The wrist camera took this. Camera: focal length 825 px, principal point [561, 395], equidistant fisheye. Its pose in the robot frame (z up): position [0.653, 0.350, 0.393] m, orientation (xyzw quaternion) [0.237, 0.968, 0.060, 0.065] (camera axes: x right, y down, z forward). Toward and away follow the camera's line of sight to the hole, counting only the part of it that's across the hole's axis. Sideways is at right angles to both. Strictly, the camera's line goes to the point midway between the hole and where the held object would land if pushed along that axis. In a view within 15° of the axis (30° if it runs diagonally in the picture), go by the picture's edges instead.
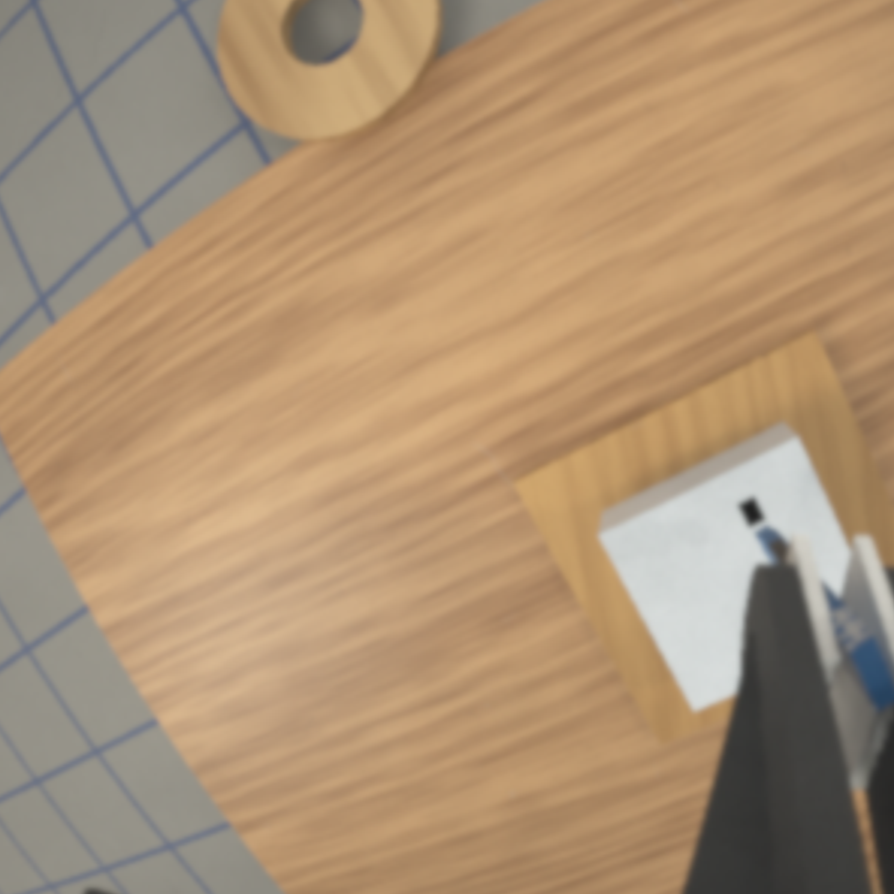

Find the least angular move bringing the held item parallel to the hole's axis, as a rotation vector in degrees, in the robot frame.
[-5, 4, 0]

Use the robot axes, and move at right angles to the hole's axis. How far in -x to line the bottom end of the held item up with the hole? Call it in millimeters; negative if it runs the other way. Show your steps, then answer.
Move right ≈ -0.4 mm, along [-1.00, 0.03, 0.00]
Move away from the camera ≈ -1.4 mm, along [0.03, 1.00, 0.00]
x: -0.4 × -1.0 + -1.4 × 0.03 = 0.4 mm
=> -0.4

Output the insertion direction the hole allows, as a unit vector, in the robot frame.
[0.00, 0.00, -1.00]

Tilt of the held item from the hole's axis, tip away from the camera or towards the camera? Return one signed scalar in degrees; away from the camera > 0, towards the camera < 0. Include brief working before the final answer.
If it were straight, the held item would be seen about 20° from end-on
It's seen about 16° from end-on
Its rear end leans 20 - 16 = 4° towards the camera, so its tip points away from the camera
=> 4

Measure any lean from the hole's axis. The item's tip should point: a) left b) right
b

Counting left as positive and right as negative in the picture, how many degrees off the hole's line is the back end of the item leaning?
-4°

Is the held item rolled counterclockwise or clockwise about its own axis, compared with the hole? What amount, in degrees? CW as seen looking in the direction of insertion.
Hard to tell from this view: probably between 22° clockwise and 10° counterclockwise. A closer look or another angle would help.

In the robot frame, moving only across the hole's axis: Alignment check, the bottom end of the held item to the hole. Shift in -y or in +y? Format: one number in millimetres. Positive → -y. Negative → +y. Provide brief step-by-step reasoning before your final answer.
Move right ≈ -0.4 mm, along [-1.00, 0.03, 0.00]
Move away from the camera ≈ -1.4 mm, along [0.03, 1.00, 0.00]
y: -0.4 × 0.03 + -1.4 × 1.0 = -1.4 mm
=> 1.4

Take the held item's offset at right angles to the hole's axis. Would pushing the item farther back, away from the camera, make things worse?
Yes

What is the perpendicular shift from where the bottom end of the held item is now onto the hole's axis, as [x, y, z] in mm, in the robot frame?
[0.3, -1.4, 0.0]
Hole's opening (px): [752, 512]
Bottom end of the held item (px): [766, 539]
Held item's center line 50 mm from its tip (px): [848, 640]
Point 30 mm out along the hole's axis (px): [778, 573]
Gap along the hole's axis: 11.6 mm
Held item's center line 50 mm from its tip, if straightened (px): [830, 688]
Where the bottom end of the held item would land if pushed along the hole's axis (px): [756, 518]
